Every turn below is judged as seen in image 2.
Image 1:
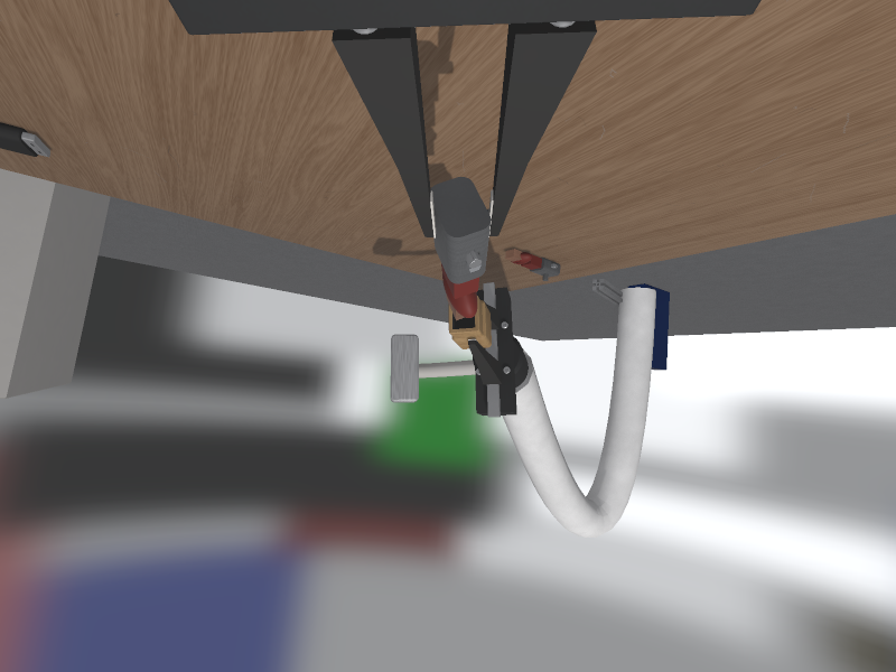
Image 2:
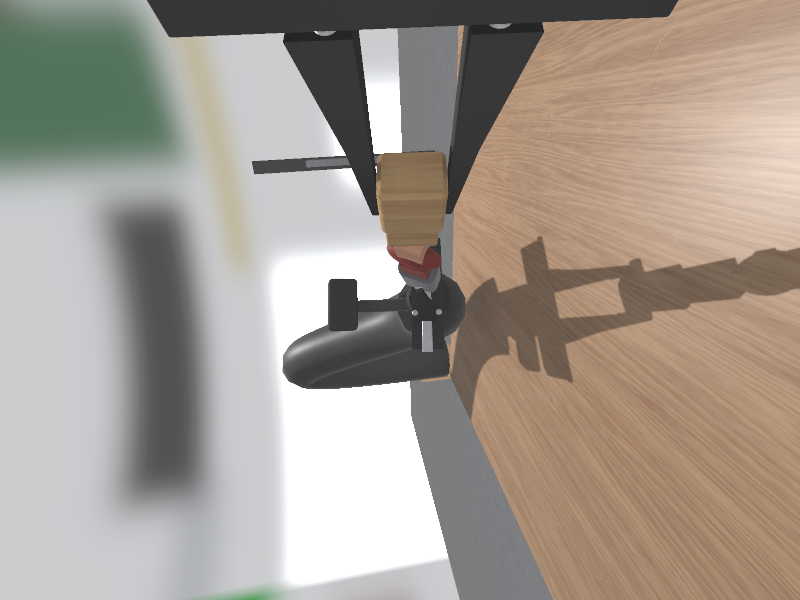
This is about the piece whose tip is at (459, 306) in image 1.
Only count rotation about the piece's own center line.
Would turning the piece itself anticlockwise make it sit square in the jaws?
Yes

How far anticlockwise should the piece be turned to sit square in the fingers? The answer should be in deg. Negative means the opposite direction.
21
